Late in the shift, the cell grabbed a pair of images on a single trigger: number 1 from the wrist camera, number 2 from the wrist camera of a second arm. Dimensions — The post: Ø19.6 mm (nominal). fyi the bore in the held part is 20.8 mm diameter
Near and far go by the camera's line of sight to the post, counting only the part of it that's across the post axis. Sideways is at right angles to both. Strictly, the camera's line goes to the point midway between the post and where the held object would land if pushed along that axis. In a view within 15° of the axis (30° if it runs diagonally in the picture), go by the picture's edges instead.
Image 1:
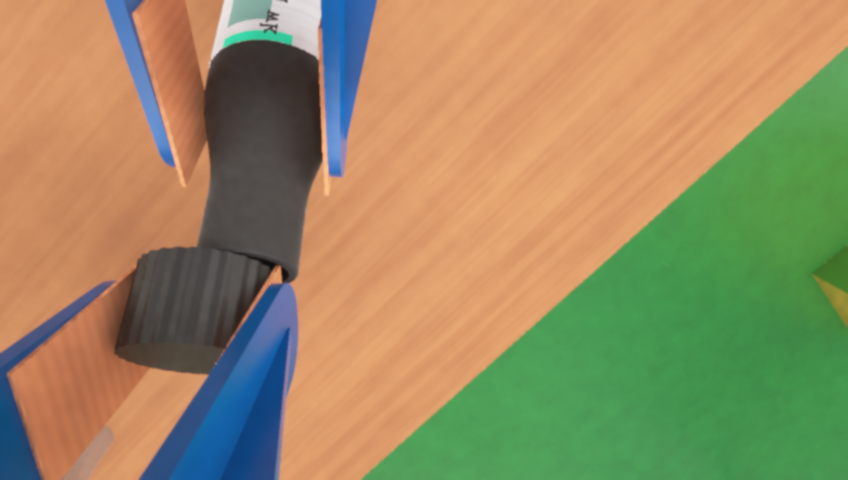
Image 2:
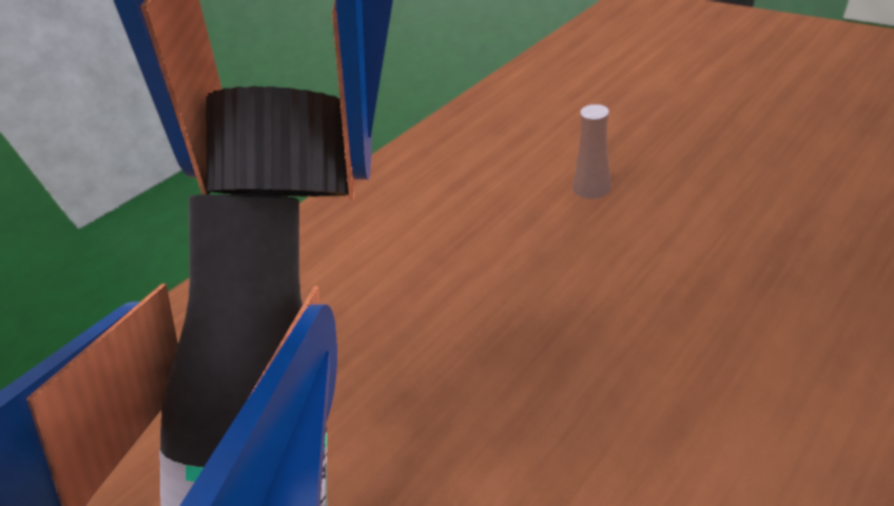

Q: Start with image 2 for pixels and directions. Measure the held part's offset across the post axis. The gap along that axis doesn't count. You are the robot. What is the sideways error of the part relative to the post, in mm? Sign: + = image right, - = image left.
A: +6 mm
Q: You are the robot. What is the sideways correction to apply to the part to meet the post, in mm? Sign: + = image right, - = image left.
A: -6 mm
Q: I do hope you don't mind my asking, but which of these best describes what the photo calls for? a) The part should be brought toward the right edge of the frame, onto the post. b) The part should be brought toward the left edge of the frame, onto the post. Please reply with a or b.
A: b
